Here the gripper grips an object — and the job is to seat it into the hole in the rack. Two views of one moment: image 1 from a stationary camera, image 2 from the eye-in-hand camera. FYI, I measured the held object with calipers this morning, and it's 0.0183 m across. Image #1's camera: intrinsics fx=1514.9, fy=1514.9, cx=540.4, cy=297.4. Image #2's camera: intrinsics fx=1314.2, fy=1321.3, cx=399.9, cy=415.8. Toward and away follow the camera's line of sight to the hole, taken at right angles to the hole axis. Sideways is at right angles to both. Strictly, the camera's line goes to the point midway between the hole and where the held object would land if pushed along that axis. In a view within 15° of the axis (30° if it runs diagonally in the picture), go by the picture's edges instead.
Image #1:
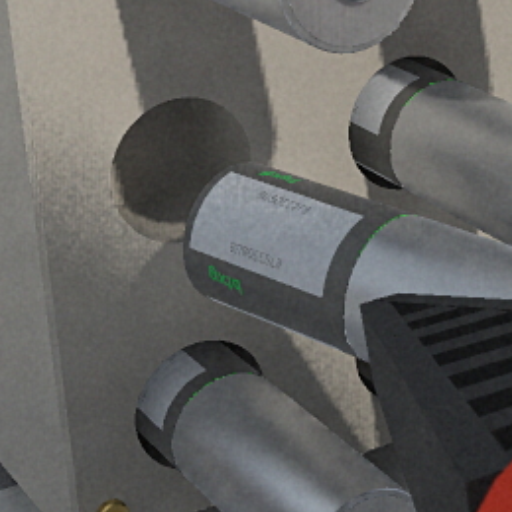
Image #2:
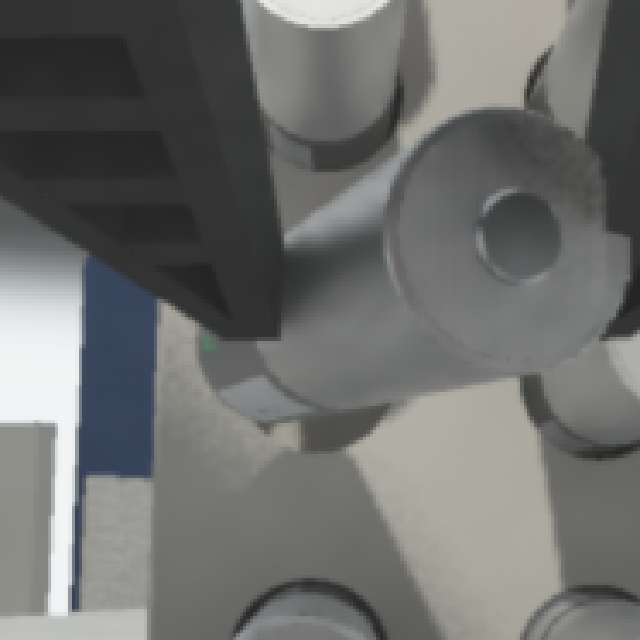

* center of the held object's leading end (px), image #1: [235, 231]
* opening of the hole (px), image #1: [183, 171]
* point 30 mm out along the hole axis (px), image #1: [288, 240]
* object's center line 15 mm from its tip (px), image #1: [322, 263]
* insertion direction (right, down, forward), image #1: [-0.61, -0.35, 0.71]
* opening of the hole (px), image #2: [317, 372]
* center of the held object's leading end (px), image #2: [274, 343]
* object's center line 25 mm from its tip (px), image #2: [339, 314]
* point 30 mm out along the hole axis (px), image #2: [314, 340]
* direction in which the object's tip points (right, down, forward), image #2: [-0.34, 0.06, 0.94]
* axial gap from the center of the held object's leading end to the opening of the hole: 24.4 mm
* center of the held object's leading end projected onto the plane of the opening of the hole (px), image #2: [283, 369]
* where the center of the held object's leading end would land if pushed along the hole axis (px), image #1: [152, 175]
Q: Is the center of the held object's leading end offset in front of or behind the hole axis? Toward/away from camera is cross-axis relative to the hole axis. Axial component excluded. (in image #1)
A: in front
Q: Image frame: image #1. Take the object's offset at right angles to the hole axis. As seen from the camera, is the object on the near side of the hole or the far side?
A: near
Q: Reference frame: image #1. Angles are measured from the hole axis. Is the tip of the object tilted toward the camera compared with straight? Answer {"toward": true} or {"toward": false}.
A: {"toward": true}
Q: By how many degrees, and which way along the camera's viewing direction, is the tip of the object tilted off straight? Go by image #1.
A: 13° toward the camera
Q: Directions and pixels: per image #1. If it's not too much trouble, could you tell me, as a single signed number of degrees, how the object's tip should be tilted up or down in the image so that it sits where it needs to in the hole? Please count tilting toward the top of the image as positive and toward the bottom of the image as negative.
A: +11°
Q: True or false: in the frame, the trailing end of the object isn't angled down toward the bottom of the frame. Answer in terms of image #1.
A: True
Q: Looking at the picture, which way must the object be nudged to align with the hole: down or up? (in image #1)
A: Up
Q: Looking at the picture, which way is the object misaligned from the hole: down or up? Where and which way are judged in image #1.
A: Down
